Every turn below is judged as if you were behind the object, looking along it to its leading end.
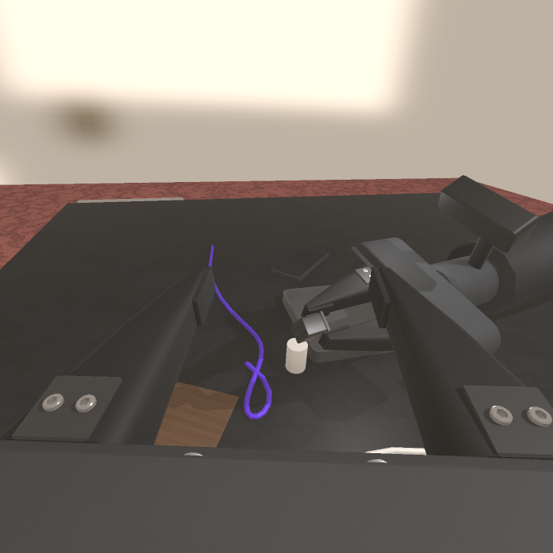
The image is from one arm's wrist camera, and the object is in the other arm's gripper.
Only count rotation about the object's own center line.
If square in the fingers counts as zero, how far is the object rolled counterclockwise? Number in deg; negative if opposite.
20
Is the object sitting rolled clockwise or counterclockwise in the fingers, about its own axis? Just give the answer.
counterclockwise
